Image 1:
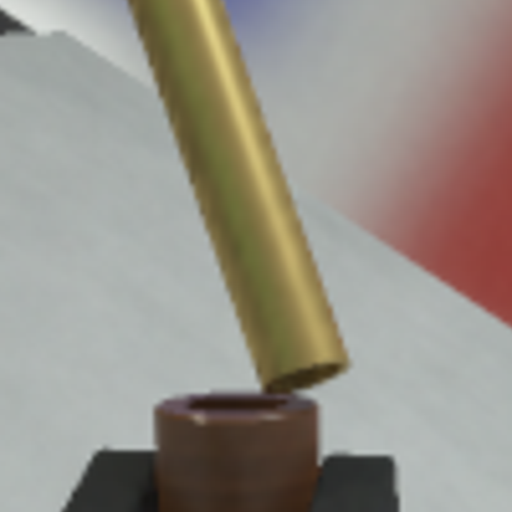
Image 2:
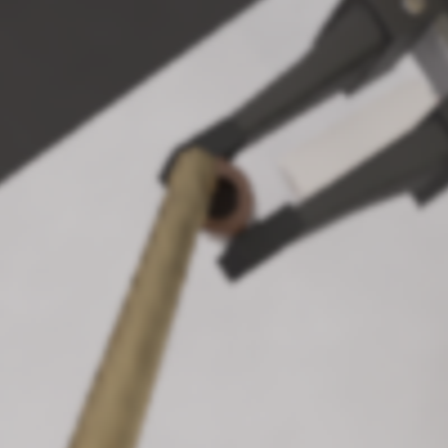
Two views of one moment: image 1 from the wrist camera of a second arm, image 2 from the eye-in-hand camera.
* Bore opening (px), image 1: [237, 403]
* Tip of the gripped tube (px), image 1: [307, 378]
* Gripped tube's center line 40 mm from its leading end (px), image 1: [178, 9]
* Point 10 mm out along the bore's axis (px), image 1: [232, 301]
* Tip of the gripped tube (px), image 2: [196, 170]
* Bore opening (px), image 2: [218, 197]
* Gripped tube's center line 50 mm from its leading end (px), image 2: [163, 266]
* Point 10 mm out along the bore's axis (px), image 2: [214, 190]
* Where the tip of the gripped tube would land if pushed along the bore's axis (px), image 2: [197, 171]
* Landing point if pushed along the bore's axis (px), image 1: [307, 404]
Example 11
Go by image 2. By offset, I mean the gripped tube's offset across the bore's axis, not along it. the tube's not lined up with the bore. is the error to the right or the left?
to the left
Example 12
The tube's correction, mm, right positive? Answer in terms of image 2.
4.4 mm
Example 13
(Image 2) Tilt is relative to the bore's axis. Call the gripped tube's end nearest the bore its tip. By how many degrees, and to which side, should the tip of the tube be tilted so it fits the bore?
2.6° to the left
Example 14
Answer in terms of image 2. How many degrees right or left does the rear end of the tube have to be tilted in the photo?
2.6° right.
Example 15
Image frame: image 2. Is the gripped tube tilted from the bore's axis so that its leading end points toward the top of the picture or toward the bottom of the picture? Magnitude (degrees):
Up, 27.9°
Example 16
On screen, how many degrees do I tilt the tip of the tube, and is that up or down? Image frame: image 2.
27.9°, down
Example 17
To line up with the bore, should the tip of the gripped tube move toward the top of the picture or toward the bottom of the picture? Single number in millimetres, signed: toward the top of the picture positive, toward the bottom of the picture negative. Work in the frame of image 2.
-5.3
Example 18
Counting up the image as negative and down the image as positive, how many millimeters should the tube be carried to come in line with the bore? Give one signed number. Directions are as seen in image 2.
+5.3 mm
